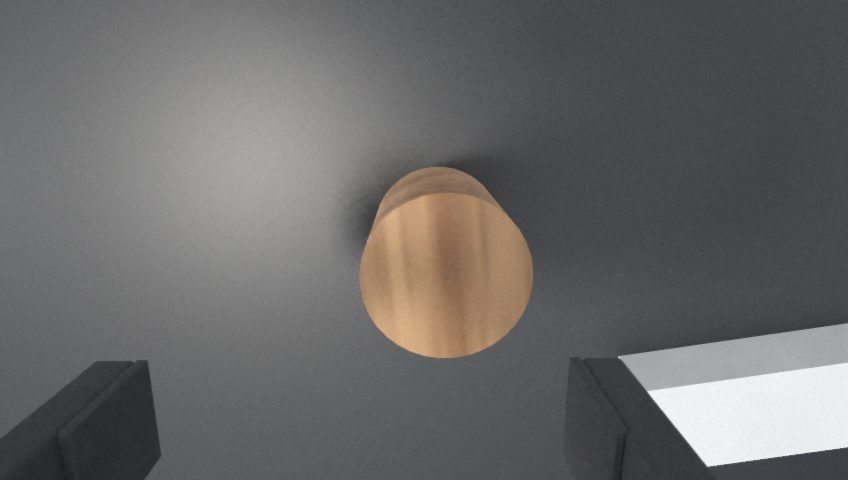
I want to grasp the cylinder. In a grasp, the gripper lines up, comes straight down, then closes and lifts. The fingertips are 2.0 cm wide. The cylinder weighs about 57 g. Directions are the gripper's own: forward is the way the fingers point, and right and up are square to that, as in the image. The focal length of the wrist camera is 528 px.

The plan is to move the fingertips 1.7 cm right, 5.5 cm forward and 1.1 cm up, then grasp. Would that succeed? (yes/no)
yes
